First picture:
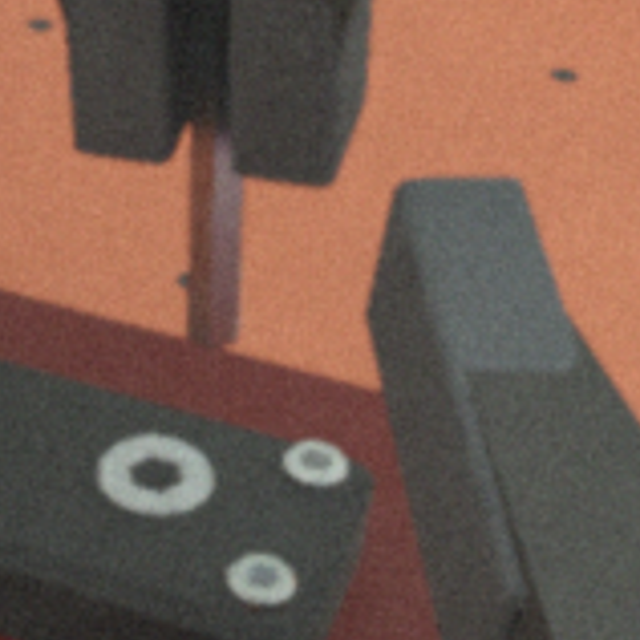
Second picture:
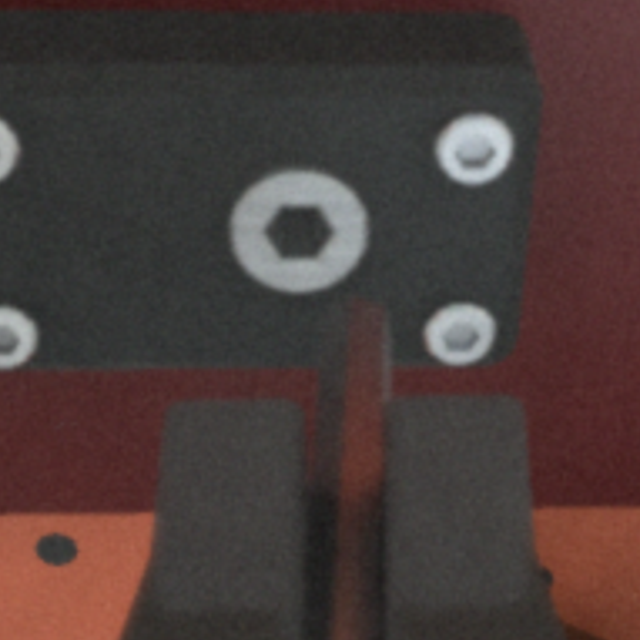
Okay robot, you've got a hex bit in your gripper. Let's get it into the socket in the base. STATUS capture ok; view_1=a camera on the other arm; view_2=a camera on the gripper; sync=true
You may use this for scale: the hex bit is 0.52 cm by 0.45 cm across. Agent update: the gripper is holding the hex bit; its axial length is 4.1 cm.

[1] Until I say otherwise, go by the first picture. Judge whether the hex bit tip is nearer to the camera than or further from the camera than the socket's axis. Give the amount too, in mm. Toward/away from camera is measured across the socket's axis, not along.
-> further, 1.2 mm
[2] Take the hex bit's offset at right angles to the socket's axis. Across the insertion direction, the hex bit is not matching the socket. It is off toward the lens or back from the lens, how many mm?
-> Back from the lens, 1.2 mm.
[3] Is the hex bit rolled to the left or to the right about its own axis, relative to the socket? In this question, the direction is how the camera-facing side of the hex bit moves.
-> left
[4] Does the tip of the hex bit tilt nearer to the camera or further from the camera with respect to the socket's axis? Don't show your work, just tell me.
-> nearer
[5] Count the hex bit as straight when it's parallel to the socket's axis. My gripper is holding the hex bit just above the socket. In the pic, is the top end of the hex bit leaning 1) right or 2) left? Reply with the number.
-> 2
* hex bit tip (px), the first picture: (213, 336)
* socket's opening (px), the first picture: (155, 471)
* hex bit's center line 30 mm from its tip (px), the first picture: (221, 27)
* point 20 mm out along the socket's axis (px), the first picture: (169, 304)
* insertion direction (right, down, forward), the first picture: [0.02, 0.78, 0.63]
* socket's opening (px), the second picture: (299, 236)
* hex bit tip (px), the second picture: (357, 324)
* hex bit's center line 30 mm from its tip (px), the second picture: (345, 579)
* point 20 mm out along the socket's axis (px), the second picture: (308, 381)
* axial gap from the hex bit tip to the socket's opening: 16.0 mm
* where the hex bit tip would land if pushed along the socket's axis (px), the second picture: (345, 211)
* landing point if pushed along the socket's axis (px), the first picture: (199, 467)
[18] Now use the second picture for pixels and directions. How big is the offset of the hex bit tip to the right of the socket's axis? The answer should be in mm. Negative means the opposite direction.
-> 3.8
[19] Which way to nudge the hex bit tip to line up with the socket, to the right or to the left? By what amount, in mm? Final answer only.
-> left, 3.8 mm
